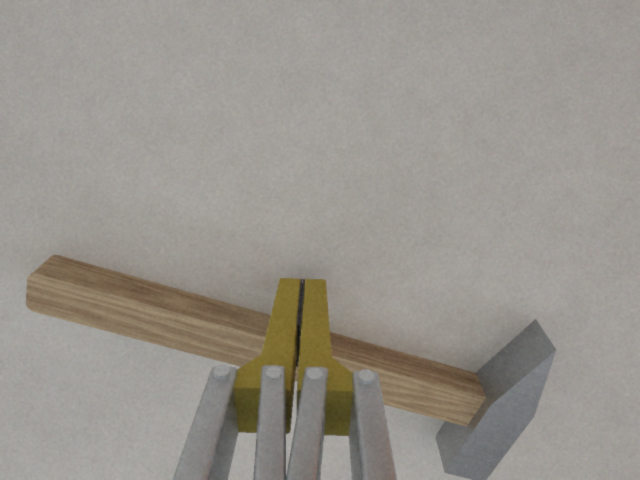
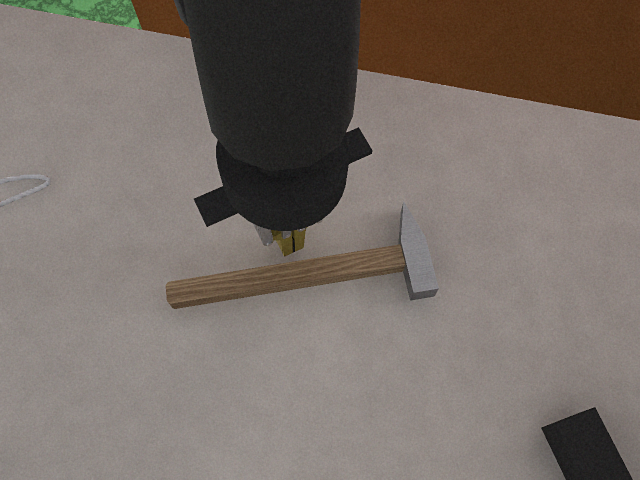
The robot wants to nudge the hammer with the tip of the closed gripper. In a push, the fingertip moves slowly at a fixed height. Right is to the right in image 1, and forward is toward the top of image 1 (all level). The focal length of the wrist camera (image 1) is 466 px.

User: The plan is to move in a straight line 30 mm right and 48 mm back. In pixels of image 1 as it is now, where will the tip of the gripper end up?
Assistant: (372, 389)

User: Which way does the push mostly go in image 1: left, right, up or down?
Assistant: down

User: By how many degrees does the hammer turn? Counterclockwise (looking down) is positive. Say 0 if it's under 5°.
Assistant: 26

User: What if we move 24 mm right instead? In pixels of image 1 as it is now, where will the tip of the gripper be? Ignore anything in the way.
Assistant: (363, 299)
